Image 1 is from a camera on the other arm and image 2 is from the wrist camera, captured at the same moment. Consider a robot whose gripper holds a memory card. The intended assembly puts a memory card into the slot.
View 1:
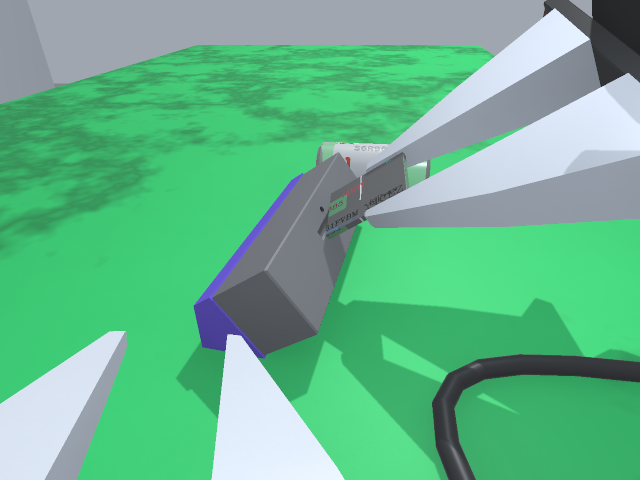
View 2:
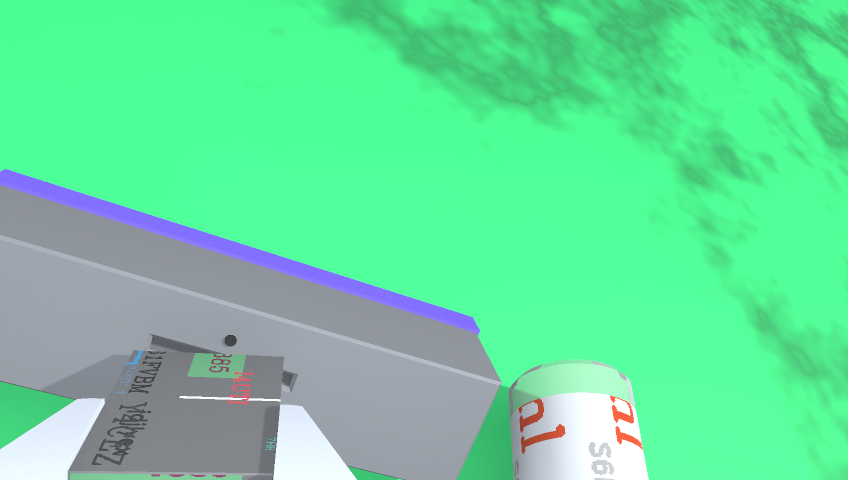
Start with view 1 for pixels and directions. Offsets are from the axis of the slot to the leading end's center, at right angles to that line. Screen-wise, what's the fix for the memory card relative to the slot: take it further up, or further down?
Take it further down on the screen.
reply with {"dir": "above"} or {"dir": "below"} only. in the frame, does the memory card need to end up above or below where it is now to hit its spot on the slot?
{"dir": "below"}
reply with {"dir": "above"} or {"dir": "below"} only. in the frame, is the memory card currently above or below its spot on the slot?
{"dir": "above"}
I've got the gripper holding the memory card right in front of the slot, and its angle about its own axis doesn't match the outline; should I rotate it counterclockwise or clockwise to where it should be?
Rotate it 15° clockwise.
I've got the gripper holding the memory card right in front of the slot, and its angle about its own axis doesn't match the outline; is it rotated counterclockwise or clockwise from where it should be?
It's rotated 15° counterclockwise from where it should be.
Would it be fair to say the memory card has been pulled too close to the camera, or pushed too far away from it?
pulled
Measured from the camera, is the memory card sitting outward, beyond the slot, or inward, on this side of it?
Inward
